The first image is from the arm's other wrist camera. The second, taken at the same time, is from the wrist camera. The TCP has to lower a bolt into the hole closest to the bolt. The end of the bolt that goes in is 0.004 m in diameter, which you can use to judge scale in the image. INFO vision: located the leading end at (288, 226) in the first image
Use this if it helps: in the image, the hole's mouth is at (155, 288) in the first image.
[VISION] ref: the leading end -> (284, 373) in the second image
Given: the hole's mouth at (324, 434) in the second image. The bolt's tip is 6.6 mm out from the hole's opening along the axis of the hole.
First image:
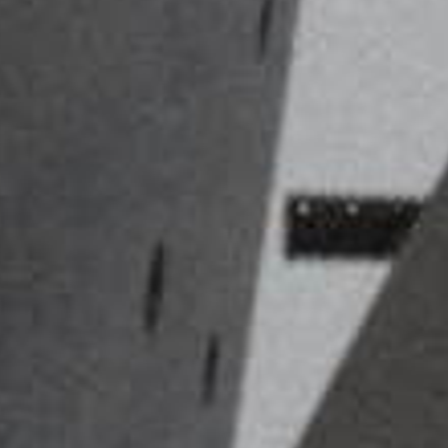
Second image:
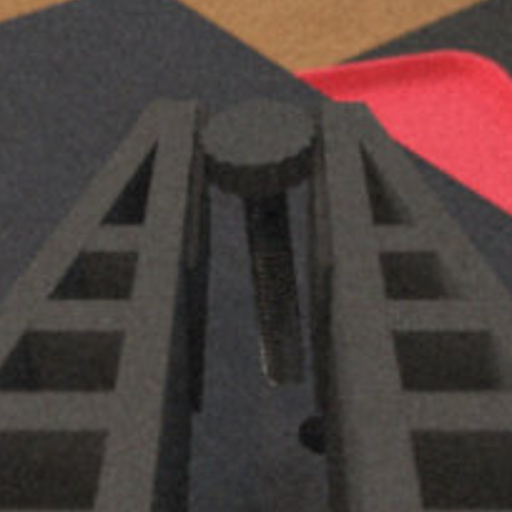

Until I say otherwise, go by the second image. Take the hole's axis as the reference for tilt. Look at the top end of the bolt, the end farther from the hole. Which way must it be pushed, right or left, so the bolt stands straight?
Right
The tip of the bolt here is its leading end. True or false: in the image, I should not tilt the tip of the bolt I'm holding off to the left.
False
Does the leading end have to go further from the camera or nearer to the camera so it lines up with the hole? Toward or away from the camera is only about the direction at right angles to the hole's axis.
nearer
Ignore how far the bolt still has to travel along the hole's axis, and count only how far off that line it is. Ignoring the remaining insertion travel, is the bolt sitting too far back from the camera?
Yes.
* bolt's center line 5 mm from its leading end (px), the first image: (383, 228)
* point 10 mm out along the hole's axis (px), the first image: (346, 307)
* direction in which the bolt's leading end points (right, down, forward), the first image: [-1.00, -0.03, -0.02]
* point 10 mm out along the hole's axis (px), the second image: (327, 358)
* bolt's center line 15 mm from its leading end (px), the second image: (270, 248)
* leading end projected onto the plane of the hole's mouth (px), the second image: (283, 422)
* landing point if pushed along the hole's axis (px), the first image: (160, 214)
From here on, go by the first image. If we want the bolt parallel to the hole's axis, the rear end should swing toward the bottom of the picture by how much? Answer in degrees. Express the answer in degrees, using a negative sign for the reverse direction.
4
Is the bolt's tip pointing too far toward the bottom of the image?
Yes
